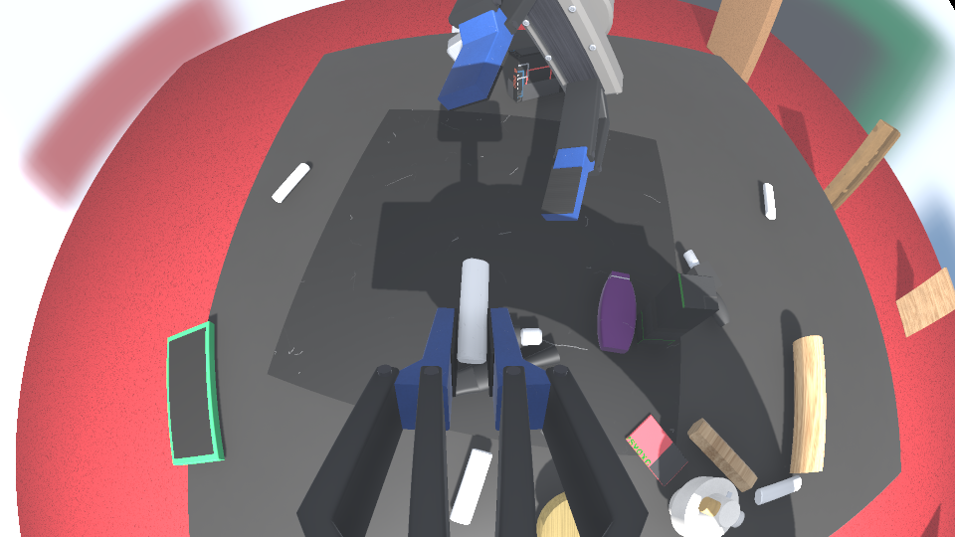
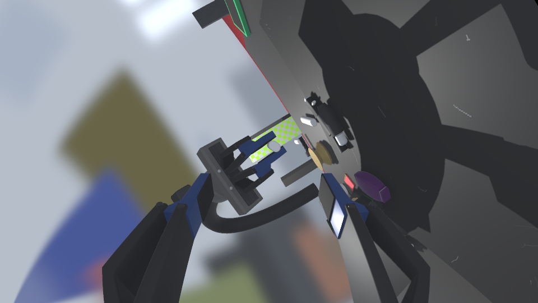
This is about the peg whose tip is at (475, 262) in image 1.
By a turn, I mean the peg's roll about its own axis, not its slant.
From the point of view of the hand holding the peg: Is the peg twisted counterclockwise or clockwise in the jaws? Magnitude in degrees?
clockwise, 17.1 degrees
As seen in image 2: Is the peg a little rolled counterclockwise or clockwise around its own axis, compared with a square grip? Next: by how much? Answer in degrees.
counterclockwise, 17.1 degrees
